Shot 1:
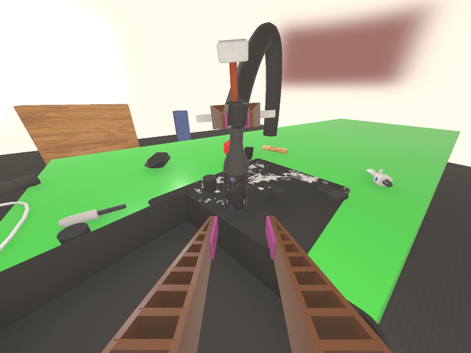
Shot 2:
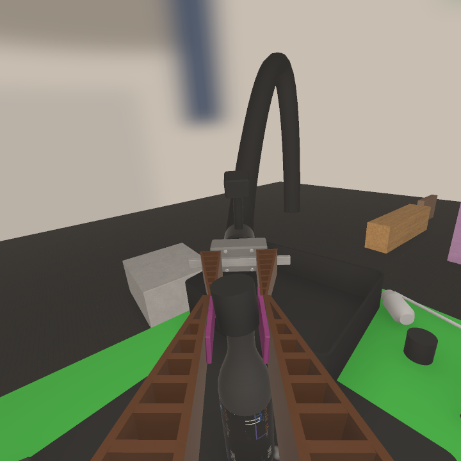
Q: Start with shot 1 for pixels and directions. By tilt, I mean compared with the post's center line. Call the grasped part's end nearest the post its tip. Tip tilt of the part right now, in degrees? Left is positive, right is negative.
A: +5°
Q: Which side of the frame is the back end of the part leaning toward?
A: Right
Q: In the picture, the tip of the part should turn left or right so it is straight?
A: right
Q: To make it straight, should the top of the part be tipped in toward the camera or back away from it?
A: It should be tipped 3 degrees back away from the camera.
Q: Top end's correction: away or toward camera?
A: away
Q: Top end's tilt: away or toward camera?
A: toward
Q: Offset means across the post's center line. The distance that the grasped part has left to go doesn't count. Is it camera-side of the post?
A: No.
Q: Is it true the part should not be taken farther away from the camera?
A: Yes
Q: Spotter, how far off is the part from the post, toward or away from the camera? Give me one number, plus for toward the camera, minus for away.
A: -6.4 mm
